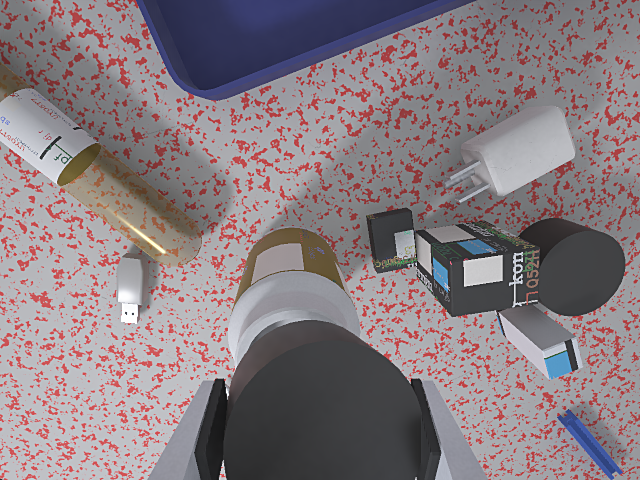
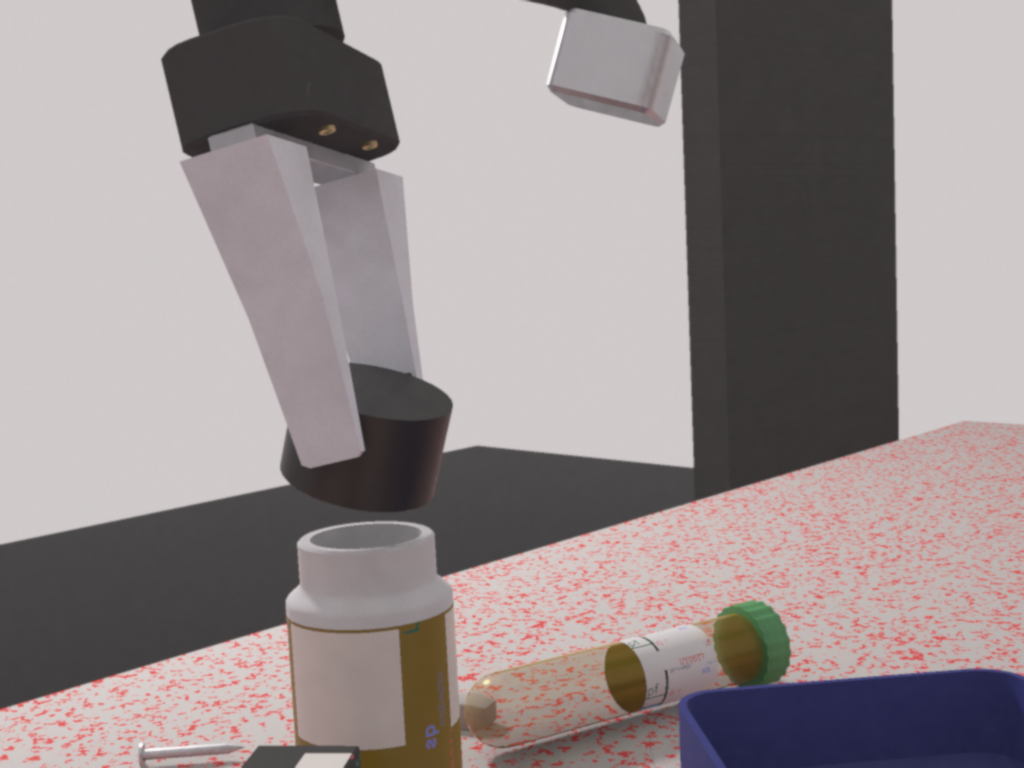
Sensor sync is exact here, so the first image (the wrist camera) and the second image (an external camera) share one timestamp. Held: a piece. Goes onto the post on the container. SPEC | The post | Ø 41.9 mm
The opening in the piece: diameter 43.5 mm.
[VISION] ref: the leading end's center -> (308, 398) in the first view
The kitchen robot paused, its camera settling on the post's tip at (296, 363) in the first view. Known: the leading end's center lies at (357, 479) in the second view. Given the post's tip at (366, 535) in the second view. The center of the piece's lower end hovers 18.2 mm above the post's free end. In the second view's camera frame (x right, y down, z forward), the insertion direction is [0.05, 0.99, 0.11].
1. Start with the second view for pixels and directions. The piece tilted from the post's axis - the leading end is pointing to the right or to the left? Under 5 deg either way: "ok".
left

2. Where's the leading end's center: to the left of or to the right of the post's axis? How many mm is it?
2 mm left

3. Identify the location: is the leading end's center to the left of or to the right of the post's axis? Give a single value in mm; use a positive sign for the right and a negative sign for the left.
-2

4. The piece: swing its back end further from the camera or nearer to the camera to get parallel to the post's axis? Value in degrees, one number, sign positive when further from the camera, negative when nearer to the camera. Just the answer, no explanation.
13

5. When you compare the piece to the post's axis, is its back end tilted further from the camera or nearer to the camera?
nearer

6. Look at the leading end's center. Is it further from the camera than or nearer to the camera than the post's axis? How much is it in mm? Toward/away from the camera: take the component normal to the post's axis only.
3 mm nearer

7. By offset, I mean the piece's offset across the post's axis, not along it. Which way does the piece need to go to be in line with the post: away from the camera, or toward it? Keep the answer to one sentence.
It needs to go away from the camera.
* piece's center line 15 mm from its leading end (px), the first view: (317, 418)
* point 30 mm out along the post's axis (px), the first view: (298, 426)
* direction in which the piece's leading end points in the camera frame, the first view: [-0.18, 0.01, 0.98]
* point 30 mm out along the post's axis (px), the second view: (360, 439)
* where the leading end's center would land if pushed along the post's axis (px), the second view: (361, 538)
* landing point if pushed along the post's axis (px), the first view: (305, 363)
